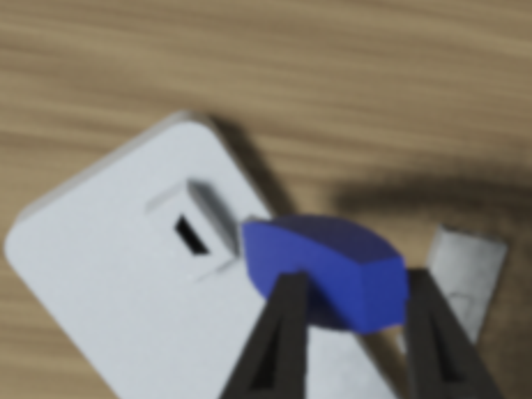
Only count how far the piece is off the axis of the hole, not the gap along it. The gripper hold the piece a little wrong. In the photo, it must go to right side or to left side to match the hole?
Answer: Left side
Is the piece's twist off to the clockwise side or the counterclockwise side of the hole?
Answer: clockwise
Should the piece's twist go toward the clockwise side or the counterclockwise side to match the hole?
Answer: counterclockwise
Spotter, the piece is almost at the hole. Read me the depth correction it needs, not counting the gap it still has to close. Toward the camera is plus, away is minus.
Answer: -3 mm
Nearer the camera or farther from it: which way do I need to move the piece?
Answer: Farther from it.
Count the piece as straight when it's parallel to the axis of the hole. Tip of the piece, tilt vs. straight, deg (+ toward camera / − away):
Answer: -12°
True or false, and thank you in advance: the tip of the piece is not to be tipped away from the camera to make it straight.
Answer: True
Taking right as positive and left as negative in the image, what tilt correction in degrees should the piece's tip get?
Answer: 16°
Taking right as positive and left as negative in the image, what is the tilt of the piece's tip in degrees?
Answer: -16°
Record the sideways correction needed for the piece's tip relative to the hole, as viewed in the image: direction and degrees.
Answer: Right, 16°
